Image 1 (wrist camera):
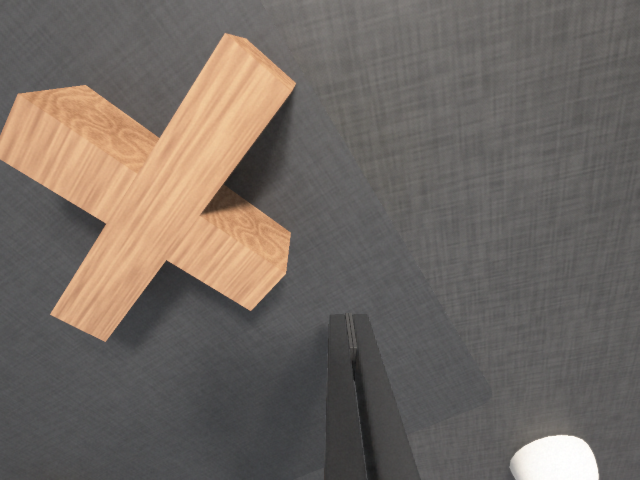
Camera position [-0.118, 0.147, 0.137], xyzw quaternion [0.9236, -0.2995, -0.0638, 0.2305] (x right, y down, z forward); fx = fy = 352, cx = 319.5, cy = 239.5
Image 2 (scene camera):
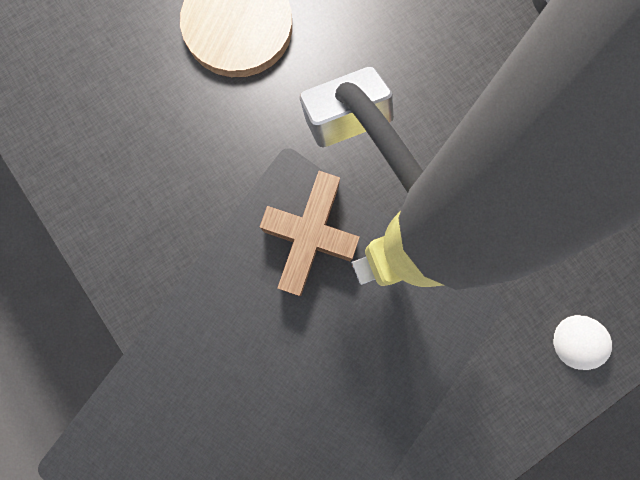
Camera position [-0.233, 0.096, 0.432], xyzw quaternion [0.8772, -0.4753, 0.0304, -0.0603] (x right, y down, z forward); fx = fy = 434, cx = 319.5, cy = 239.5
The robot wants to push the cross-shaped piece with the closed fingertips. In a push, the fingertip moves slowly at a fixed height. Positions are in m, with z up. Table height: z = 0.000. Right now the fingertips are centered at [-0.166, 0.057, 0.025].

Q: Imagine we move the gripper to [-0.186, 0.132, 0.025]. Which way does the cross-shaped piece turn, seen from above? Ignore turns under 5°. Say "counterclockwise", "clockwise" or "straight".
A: straight
